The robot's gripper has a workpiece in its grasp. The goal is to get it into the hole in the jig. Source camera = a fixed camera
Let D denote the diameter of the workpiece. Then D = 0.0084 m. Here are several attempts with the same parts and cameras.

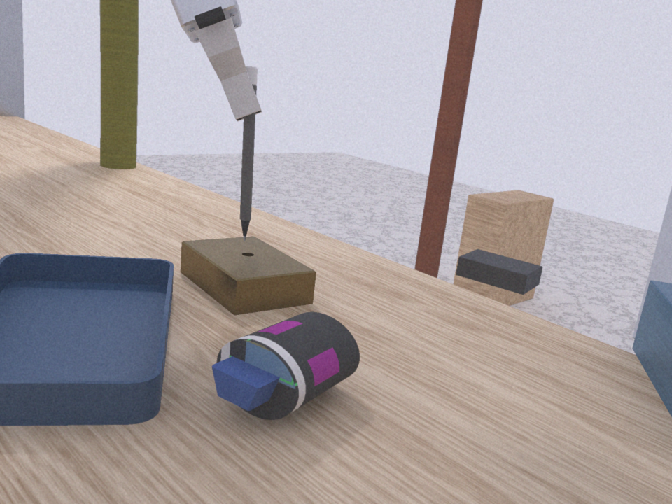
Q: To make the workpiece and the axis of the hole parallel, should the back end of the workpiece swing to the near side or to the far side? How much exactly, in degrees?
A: 0 degrees
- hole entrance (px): (248, 254)
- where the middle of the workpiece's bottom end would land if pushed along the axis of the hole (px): (243, 252)

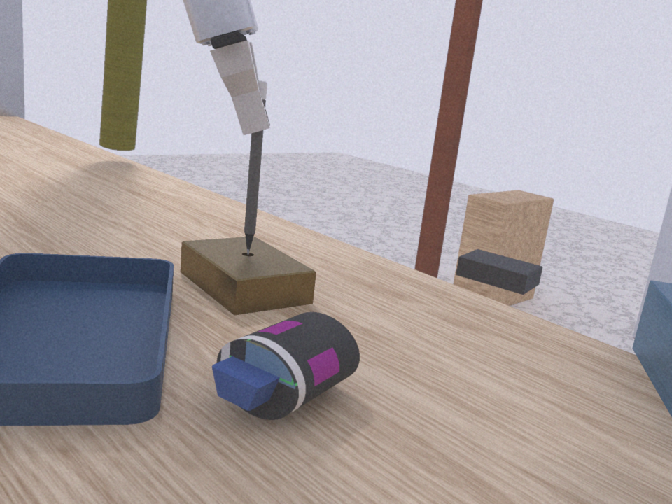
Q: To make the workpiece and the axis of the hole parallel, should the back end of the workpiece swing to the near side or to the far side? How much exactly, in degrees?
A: 0 degrees
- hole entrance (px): (248, 254)
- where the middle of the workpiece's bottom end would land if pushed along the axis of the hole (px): (248, 254)

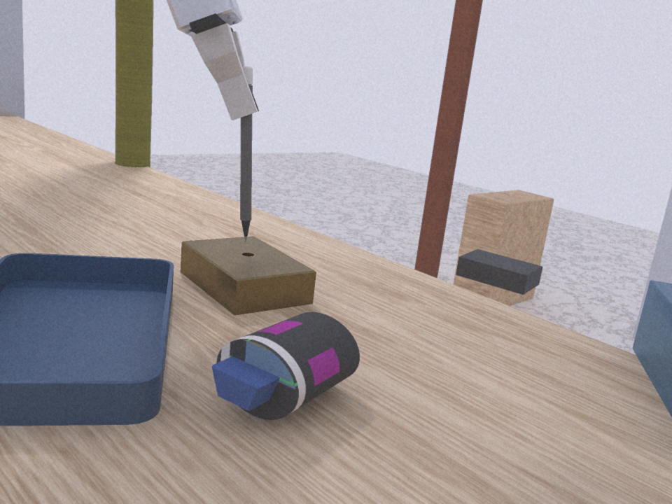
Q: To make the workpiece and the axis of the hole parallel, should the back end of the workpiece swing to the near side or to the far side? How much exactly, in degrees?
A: near side, 3 degrees
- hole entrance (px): (248, 254)
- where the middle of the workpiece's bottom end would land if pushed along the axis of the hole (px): (244, 253)

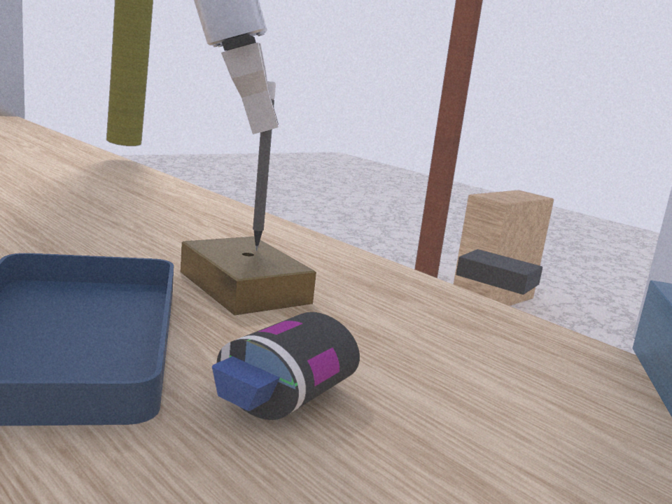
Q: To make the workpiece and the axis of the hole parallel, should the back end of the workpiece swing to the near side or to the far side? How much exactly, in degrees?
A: near side, 1 degree
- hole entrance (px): (248, 254)
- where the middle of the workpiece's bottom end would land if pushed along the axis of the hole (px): (256, 251)

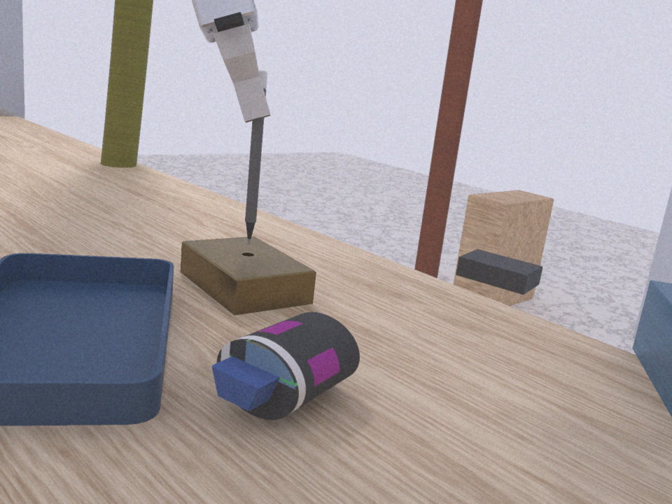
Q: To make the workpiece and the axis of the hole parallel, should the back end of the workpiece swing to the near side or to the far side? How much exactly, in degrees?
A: near side, 9 degrees
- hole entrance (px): (248, 254)
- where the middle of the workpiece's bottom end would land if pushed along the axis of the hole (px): (248, 254)
